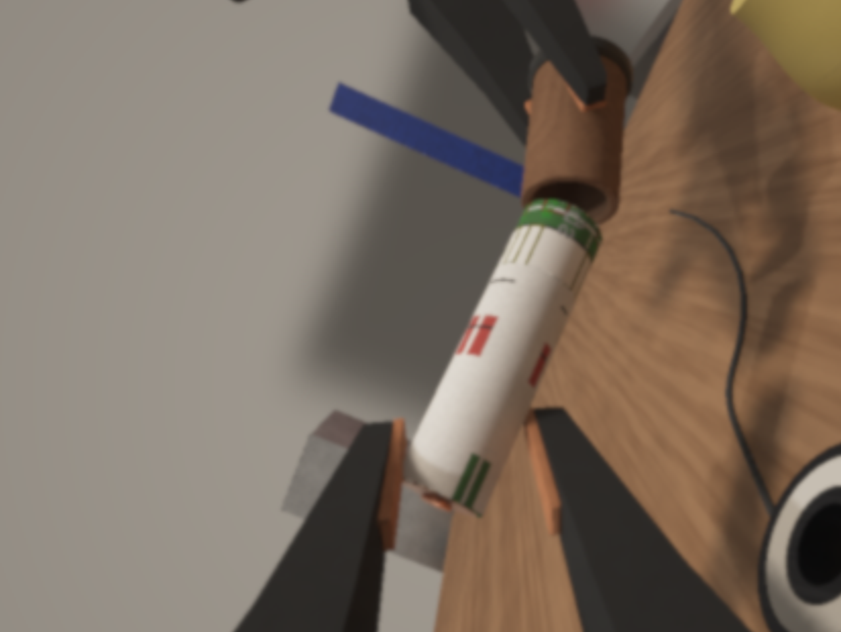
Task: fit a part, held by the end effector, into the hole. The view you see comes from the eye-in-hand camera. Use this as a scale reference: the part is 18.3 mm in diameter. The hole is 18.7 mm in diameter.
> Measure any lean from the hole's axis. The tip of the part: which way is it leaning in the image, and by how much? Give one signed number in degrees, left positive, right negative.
-17°
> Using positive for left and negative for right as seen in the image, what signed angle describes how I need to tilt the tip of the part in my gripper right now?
17°
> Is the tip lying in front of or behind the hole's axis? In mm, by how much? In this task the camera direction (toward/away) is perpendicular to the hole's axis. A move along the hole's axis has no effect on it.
In front, 15 mm
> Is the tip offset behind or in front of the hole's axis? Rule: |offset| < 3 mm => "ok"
In front
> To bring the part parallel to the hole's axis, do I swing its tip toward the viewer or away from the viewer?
Toward
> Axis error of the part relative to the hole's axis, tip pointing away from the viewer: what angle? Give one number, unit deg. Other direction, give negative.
+2
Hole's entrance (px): (569, 205)
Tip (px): (563, 225)
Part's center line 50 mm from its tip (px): (470, 429)
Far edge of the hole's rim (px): (567, 224)
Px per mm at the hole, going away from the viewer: 2.2
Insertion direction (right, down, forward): [0.10, -0.95, 0.28]
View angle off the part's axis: 59 degrees
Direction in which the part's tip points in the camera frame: [0.40, -0.87, 0.28]
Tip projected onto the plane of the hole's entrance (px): (568, 168)
